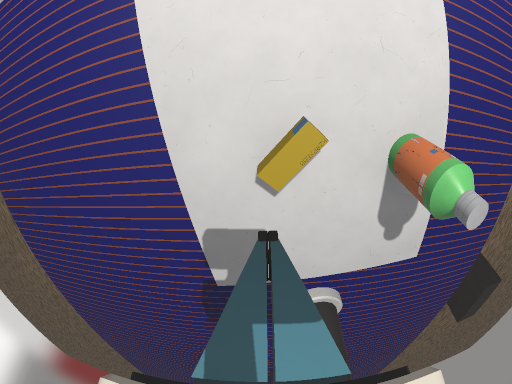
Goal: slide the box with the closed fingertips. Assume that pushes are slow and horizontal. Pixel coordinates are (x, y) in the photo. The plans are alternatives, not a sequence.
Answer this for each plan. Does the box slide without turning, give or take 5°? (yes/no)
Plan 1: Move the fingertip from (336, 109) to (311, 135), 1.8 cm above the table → yes
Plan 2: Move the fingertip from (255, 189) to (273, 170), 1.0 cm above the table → yes
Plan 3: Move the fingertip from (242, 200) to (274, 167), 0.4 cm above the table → yes
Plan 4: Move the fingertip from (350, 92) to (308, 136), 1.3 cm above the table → yes
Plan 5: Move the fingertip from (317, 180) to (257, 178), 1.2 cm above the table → no
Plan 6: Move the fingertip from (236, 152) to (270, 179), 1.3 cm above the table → no
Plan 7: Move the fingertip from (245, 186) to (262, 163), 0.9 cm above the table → no
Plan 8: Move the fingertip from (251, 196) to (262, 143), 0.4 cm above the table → no
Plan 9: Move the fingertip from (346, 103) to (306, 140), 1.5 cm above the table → yes
